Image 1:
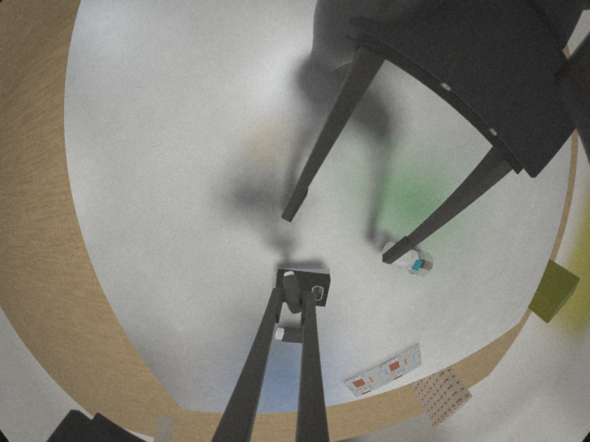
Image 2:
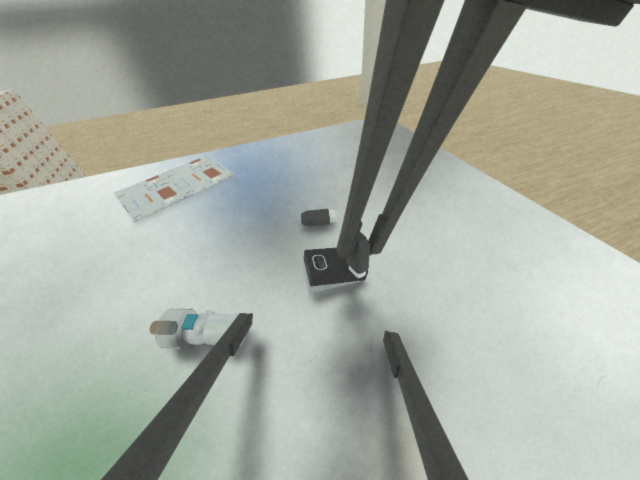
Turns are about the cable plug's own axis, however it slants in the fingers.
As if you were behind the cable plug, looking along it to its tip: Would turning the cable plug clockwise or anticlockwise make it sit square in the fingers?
Clockwise

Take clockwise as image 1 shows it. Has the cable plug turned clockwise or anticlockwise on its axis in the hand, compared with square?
Anticlockwise

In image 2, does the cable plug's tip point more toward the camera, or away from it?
Away

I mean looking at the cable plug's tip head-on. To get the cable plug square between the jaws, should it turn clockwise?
No
